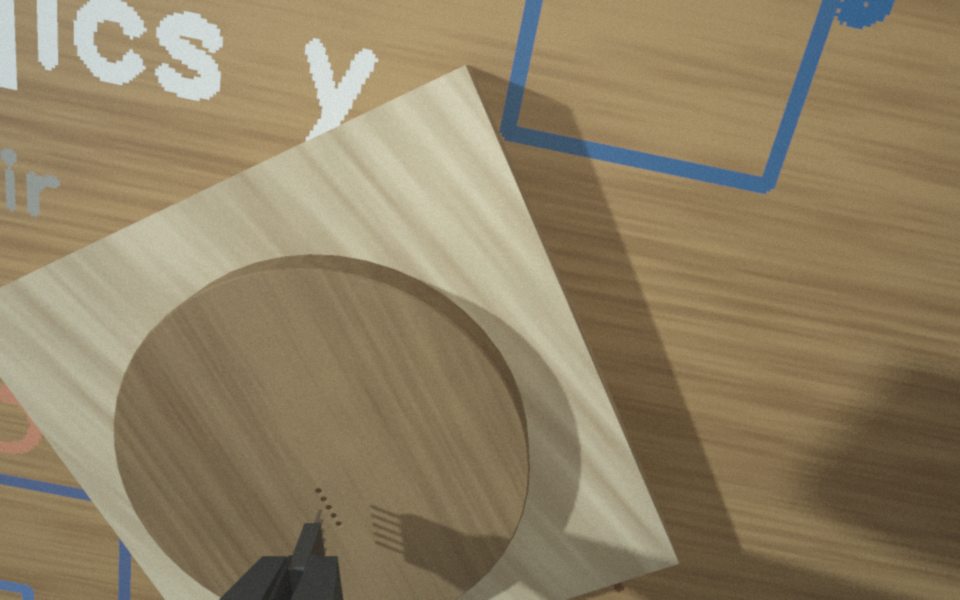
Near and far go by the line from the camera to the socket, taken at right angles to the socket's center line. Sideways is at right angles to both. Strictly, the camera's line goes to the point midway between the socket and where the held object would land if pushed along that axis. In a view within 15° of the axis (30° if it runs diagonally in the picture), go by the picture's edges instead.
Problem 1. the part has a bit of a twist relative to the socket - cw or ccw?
cw
